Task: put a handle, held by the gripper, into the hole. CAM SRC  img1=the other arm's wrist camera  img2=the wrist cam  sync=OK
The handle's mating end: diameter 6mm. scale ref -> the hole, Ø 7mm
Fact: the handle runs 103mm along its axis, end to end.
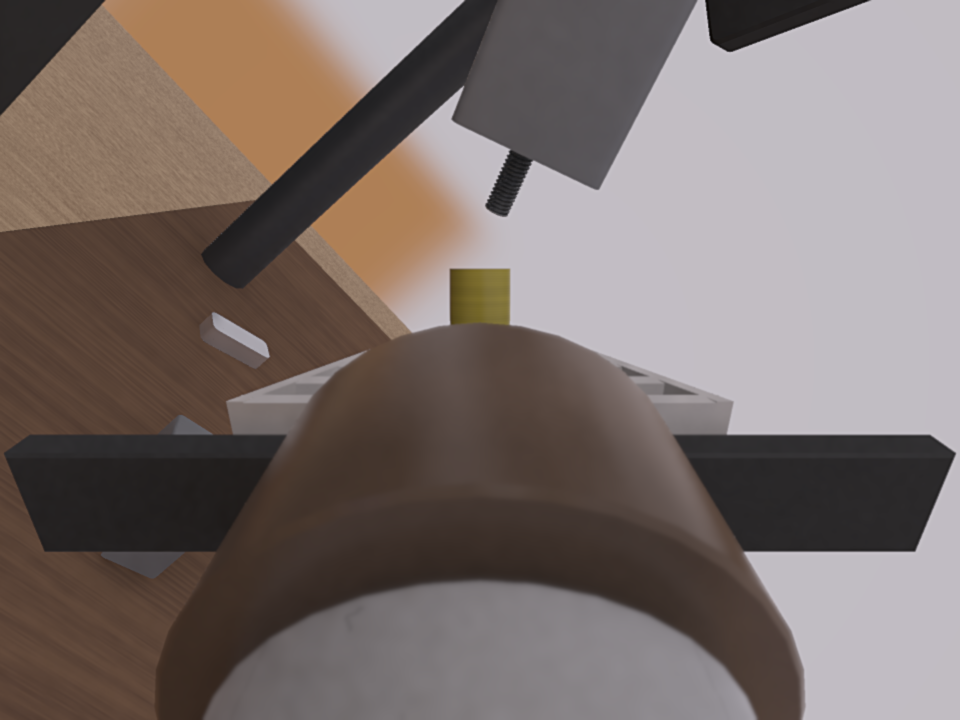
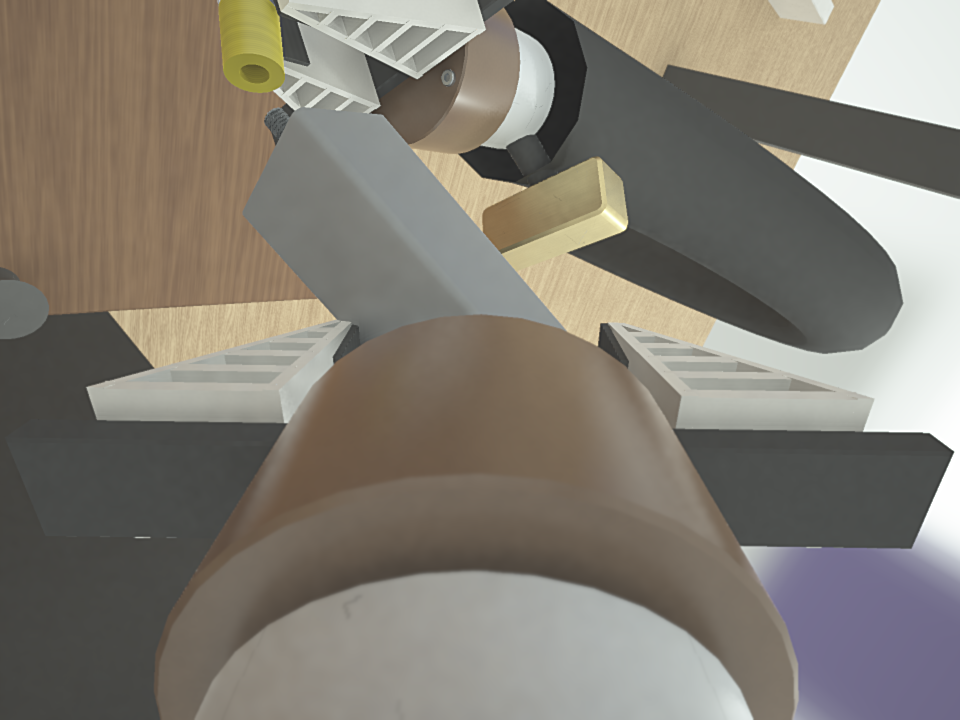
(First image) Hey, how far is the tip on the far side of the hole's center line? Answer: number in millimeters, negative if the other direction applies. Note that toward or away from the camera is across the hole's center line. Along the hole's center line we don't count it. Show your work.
The first image: tip at (496, 211), hole at (479, 268)
The second image: tip at (273, 116), hole at (254, 74)
Let g be the gap along the axis, d the offset away from the first image's camera, and s the offset to the right in the first image
s ≈ 3.7 mm
In the first image it looks 13.0 mm out along the axis: 1.0 g = 13.0
In the second image it looks 3.5 mm across the axis (right is positive): -0.83 d + 0.55 s = 3.5
Solving: g = 13.0 mm, d = -1.8 mm
Answer: -1.8
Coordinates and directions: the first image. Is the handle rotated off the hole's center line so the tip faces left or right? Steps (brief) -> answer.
Tip at (496, 211)
30 mm back along its center line: (557, 75)
If it were straight, that would be at (496, 70)
The difference has a component of 57.2 px right
At about 4.76 px/mm, that's 57.2 / 4.76 = 12.0 mm
Its rear end leans asin(12.0 / 30) = 24° that way, so its tip points left
Answer: left
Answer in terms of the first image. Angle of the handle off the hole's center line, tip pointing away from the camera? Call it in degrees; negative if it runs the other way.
24
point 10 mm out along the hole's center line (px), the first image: (479, 225)
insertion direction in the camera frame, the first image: [0.00, 0.99, 0.16]
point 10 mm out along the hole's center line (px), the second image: (258, 110)
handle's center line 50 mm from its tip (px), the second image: (405, 266)
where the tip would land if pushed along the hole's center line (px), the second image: (269, 69)
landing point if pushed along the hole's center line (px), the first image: (495, 268)
